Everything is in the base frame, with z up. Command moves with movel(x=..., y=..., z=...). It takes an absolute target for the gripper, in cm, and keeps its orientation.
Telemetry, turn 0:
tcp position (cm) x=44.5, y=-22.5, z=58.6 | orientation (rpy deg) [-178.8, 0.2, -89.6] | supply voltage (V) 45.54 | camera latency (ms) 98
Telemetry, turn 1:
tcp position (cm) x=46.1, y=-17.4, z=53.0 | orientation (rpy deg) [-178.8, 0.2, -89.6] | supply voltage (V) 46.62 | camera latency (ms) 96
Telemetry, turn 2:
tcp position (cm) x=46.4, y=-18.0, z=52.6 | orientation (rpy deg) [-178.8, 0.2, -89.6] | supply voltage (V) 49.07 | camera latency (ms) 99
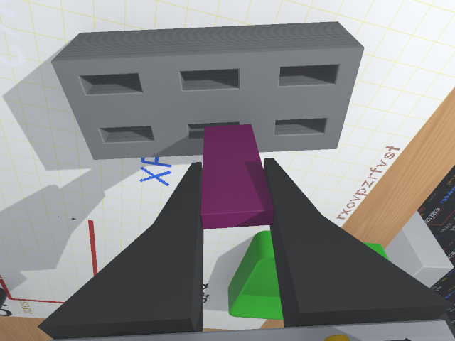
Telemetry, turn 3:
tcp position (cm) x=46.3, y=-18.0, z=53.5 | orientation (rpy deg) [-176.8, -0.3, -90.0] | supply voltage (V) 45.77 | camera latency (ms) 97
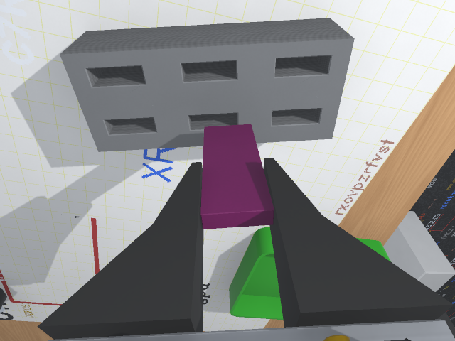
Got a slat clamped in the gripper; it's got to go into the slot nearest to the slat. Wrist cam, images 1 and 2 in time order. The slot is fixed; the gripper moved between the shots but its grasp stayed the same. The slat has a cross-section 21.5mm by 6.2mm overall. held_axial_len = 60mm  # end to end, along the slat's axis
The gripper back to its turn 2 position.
movel(x=46.4, y=-18.0, z=52.6)
